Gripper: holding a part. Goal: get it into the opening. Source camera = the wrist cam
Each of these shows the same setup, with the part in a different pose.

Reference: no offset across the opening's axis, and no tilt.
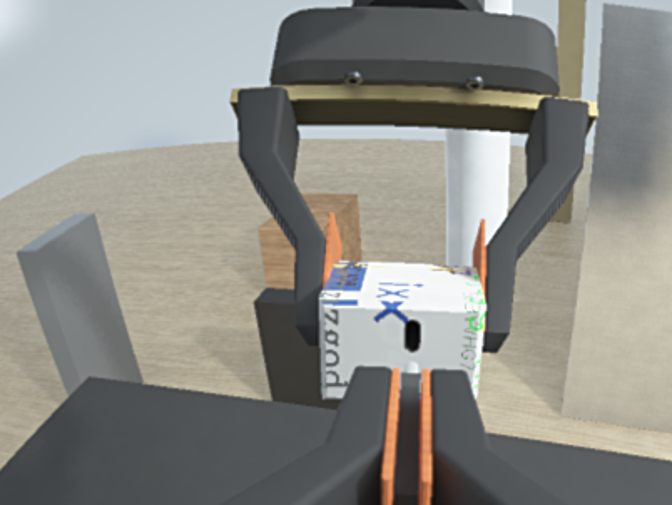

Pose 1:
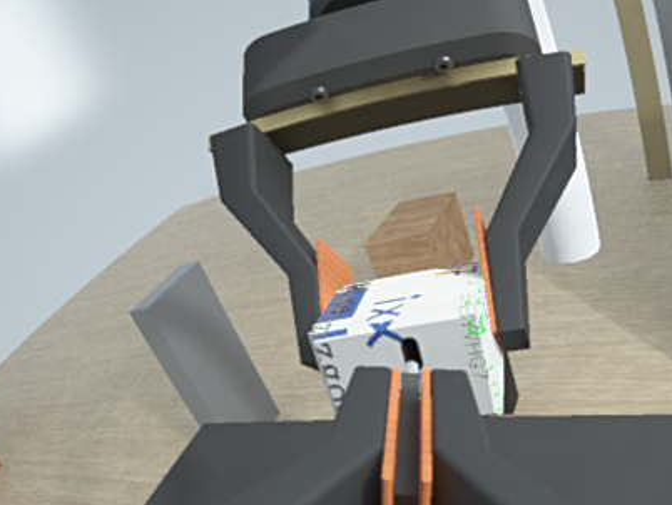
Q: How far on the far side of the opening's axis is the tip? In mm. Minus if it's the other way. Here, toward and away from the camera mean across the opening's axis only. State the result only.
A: 0.8

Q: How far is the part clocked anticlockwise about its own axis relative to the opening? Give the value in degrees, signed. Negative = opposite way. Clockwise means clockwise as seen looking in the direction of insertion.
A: -15

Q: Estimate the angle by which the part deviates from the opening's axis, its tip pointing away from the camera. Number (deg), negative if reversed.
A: 3

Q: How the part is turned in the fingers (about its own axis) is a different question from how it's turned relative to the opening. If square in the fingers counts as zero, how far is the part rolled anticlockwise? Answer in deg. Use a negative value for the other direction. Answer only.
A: 0
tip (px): [410, 376]
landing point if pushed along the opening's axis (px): [415, 359]

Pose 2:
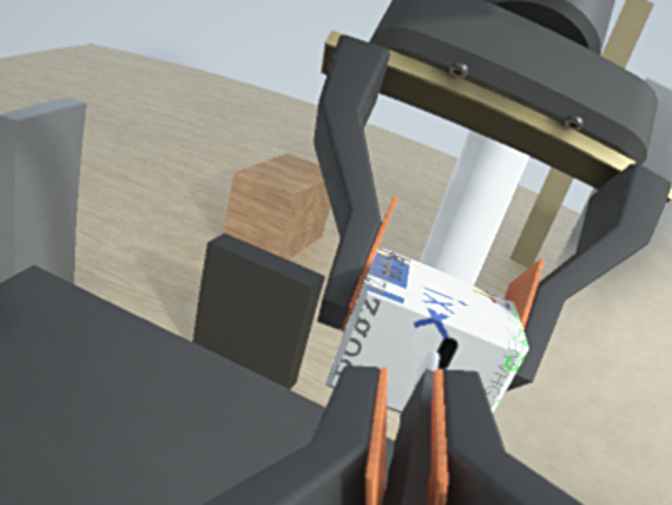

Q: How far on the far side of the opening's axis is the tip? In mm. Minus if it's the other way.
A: -2.6

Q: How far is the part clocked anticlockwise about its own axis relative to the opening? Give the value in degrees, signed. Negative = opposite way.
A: -2

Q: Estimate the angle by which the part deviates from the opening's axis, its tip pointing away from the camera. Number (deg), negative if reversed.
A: -10

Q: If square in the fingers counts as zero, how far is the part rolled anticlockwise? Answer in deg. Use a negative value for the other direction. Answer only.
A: -22
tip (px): [427, 363]
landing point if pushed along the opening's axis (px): [428, 342]

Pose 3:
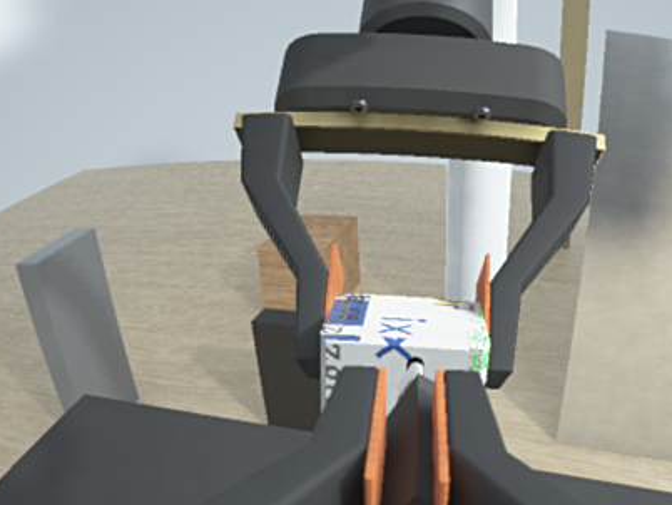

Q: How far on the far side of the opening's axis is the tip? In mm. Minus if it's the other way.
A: -5.9

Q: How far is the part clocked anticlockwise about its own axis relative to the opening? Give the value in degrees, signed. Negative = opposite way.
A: -29

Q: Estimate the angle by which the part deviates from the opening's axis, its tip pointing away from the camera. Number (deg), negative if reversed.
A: -2

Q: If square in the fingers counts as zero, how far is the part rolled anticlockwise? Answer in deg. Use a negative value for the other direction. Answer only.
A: -30
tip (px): [410, 376]
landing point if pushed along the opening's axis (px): [411, 348]
